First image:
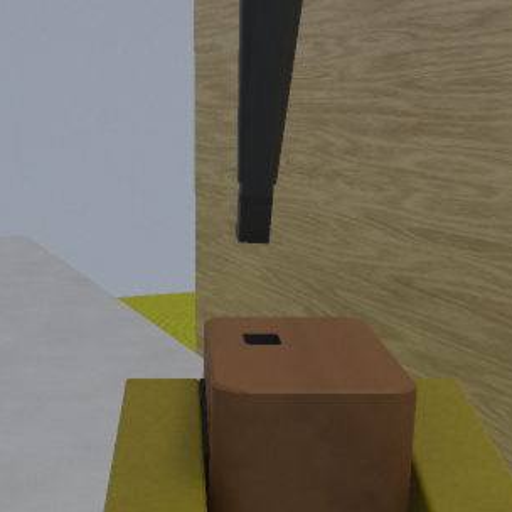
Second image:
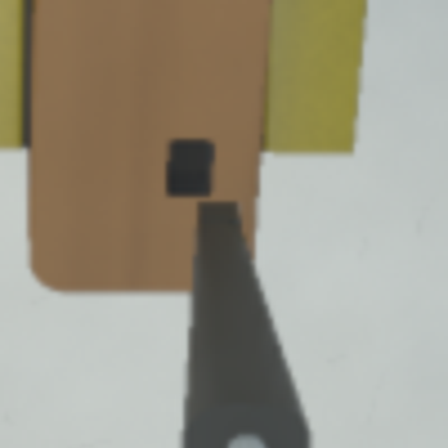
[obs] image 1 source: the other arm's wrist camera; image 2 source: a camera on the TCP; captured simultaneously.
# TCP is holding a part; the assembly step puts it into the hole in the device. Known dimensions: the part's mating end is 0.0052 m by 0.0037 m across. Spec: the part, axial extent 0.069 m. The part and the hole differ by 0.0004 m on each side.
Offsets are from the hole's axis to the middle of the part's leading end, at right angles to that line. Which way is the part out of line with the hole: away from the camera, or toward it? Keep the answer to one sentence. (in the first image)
It is out of line away from the camera.
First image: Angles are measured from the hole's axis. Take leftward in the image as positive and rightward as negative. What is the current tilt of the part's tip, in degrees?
3°
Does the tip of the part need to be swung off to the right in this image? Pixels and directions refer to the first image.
Yes.
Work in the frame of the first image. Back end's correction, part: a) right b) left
b
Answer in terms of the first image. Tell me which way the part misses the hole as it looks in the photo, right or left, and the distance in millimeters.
Left, 1.5 millimeters
